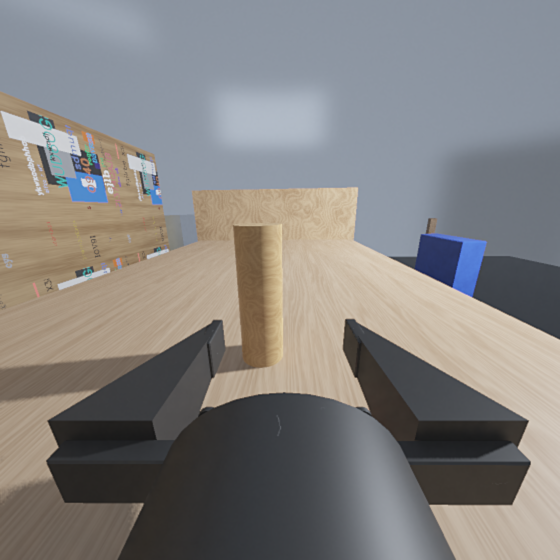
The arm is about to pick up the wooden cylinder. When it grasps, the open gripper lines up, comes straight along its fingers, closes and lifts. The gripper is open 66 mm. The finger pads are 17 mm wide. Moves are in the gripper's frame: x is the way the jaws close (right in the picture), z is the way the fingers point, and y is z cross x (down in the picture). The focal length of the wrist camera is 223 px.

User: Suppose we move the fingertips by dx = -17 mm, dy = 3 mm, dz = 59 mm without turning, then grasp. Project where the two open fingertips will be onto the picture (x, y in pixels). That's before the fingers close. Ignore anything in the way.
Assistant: (221, 300) and (302, 299)

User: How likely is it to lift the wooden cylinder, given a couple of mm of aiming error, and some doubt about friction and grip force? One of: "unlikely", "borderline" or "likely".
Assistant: likely

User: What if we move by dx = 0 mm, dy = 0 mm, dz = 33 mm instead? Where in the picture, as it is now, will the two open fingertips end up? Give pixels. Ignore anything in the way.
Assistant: (236, 309) and (330, 309)

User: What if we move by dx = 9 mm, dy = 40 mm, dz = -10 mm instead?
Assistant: (242, 405) and (358, 405)
